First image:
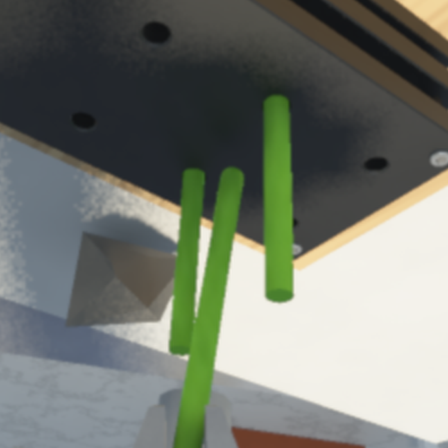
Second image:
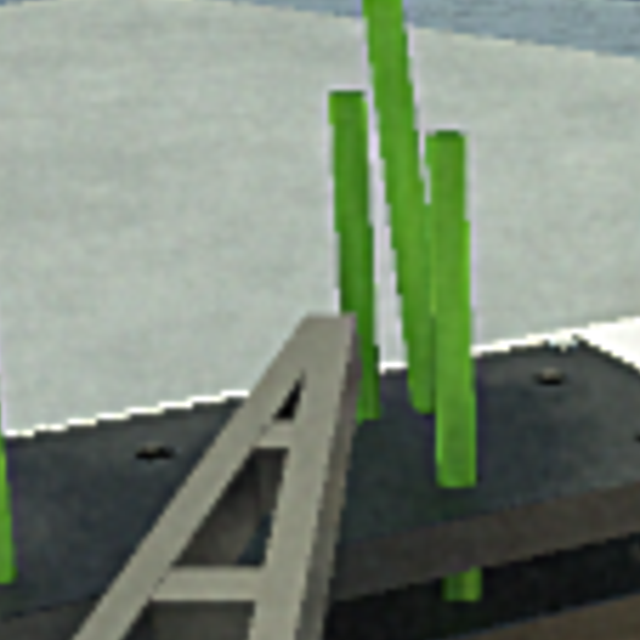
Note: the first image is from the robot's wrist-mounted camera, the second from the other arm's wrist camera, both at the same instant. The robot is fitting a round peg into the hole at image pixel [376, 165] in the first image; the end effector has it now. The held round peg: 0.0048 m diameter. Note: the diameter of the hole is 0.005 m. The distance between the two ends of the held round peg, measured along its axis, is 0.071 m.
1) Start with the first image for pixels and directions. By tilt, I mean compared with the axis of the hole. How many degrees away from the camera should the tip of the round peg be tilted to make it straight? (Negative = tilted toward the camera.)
-2°

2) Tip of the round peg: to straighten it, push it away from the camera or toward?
Toward

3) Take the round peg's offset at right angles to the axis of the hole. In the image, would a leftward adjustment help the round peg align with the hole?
No

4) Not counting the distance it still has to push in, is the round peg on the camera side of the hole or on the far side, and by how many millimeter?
On the camera side, 7 mm.

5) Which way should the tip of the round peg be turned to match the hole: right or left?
Left

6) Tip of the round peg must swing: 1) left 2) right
1

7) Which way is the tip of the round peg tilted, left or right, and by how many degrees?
Right, 5 degrees
